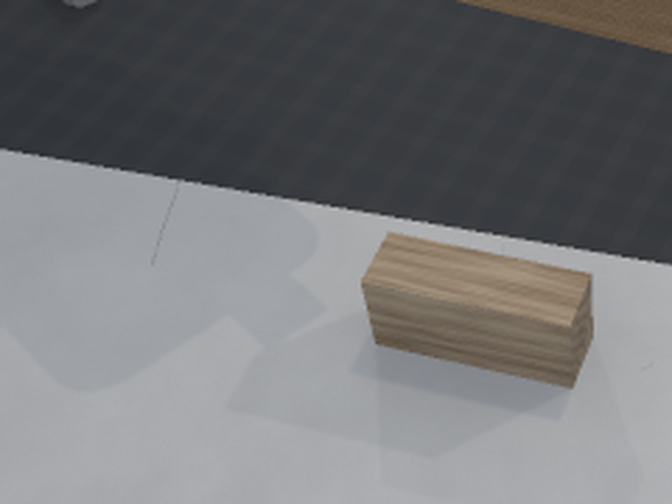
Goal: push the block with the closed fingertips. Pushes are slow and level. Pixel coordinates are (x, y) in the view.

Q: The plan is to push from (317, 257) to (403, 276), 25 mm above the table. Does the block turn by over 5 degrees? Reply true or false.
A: false

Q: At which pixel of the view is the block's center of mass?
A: (480, 310)

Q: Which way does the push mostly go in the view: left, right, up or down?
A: right
